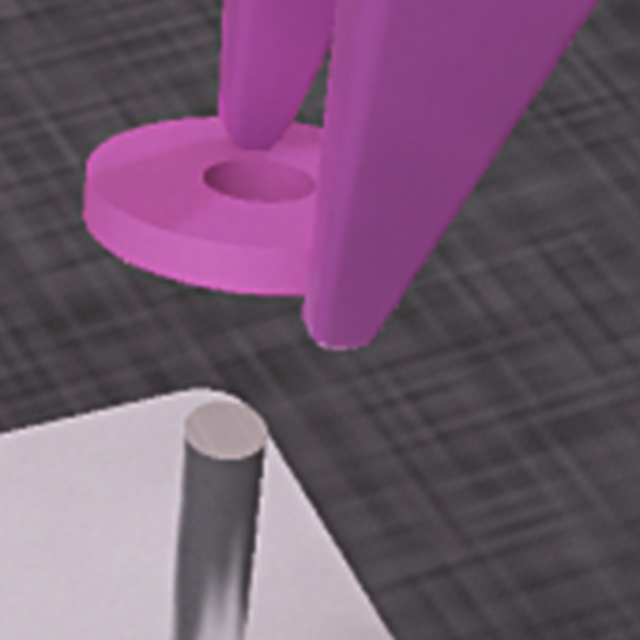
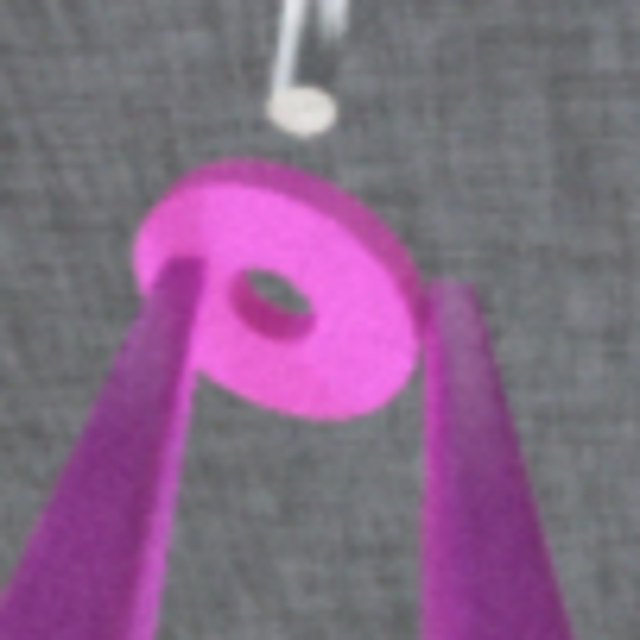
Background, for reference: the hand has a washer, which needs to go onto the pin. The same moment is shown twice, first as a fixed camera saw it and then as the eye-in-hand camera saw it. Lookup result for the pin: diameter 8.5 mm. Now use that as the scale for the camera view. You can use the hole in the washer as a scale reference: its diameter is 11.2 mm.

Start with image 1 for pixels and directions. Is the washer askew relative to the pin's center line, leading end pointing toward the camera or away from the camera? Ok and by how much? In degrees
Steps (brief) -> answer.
If it were straight, the washer would be seen about 49° from end-on
It's seen about 68° from end-on
Its tail end leans 68 - 49 = 19° away from the camera, so its leading end points toward the camera
Answer: 19° toward
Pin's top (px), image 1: (225, 430)
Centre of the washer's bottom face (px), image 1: (255, 227)
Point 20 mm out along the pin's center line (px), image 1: (238, 285)
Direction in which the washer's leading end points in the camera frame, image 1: [-0.03, 0.95, 0.30]
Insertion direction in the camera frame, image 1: [0.01, 0.81, 0.59]
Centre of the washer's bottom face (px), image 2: (287, 277)
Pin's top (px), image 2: (302, 110)
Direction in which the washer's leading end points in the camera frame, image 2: [0.40, -0.51, 0.76]
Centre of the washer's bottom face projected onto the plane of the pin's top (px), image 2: (308, 106)
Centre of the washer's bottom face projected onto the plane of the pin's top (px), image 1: (236, 434)

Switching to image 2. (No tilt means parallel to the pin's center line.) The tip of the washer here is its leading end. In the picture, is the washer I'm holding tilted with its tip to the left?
No

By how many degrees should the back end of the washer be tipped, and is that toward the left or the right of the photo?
18°, toward the right.
